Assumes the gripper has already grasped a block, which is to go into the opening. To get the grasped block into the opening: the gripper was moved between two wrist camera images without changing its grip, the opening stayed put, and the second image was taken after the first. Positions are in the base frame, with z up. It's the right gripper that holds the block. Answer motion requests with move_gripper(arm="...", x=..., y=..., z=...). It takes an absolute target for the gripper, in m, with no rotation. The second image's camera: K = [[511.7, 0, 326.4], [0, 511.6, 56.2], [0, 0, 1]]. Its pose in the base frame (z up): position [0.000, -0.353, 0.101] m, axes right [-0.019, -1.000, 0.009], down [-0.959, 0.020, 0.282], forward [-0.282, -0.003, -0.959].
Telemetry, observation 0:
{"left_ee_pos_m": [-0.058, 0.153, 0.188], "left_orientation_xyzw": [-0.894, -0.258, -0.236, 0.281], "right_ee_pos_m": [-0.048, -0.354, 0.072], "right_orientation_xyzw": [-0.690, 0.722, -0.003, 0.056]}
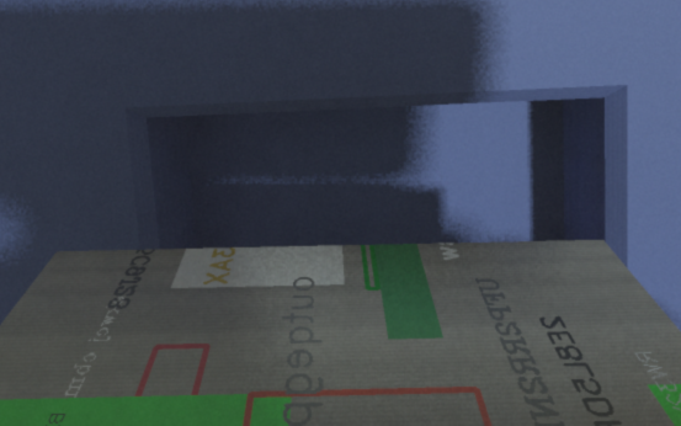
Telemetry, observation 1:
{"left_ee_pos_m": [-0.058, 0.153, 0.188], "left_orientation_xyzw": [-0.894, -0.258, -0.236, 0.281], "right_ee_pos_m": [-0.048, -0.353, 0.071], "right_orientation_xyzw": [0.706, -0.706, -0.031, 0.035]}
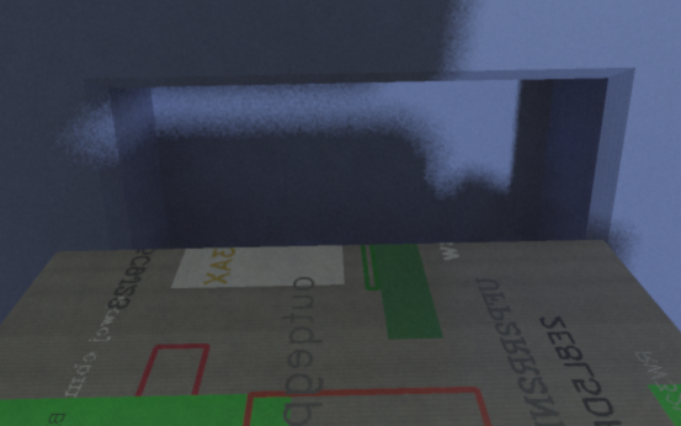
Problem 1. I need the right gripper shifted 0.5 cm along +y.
move_gripper(arm="right", x=-0.048, y=-0.348, z=0.071)

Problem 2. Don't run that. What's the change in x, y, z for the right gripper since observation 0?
[0.000, 0.001, -0.001]

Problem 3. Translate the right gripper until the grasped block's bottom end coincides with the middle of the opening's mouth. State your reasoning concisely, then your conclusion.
Now at [-0.048, -0.353, 0.071]
Move by [0.009, -0.004, -0.013]
x: -0.048 + 0.009 = -0.039
y: -0.353 - 0.004 = -0.357
z: 0.071 - 0.013 = 0.058
Final answer: move_gripper(arm="right", x=-0.039, y=-0.357, z=0.058)
